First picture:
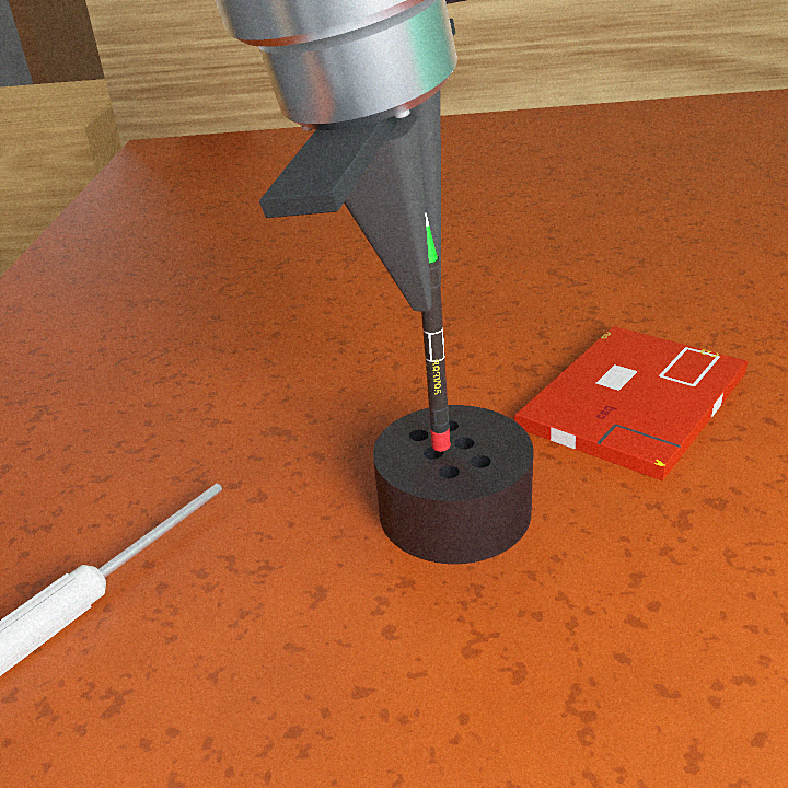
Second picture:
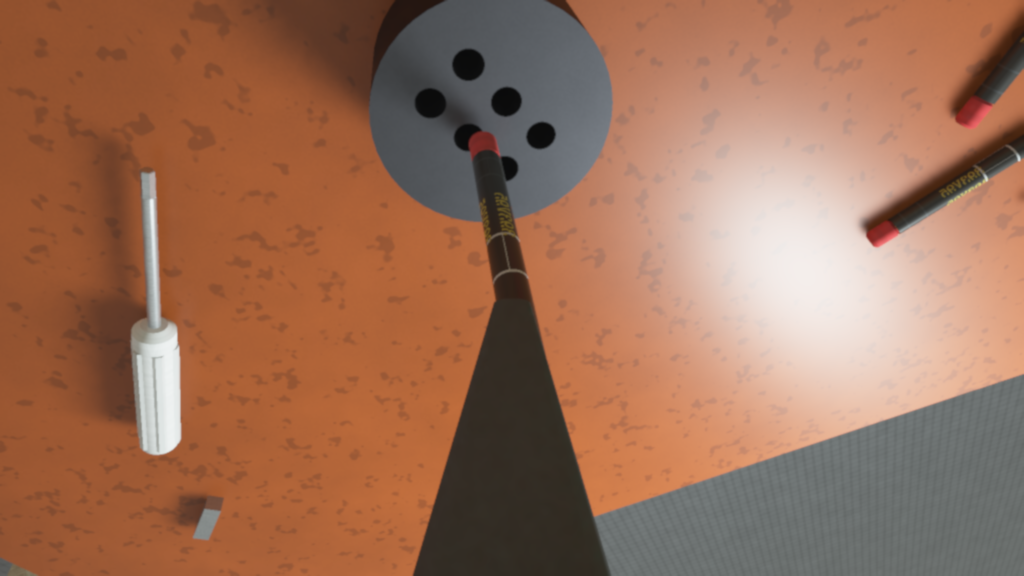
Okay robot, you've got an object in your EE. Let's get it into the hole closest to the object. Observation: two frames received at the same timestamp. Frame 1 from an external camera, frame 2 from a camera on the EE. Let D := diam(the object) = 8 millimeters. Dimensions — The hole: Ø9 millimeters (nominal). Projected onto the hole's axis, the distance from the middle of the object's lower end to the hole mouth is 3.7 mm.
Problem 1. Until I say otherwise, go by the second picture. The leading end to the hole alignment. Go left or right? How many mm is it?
left, 3.6 mm
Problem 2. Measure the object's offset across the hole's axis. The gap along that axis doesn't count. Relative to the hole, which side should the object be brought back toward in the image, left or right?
Left
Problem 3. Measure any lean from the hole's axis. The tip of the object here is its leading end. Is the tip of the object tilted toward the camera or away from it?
toward
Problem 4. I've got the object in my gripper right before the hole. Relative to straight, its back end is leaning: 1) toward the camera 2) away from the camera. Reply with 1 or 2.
2
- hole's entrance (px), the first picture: (433, 453)
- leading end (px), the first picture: (441, 447)
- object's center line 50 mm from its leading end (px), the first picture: (434, 350)
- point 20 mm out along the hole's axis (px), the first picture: (431, 415)
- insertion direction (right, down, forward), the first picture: [0.07, 0.84, 0.54]
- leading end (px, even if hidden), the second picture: (482, 141)
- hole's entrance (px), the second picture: (468, 137)
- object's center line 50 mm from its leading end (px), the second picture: (504, 252)
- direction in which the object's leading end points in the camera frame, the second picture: [-0.14, -0.68, 0.72]
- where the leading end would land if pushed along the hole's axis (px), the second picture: (481, 136)
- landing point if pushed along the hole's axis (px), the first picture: (441, 453)
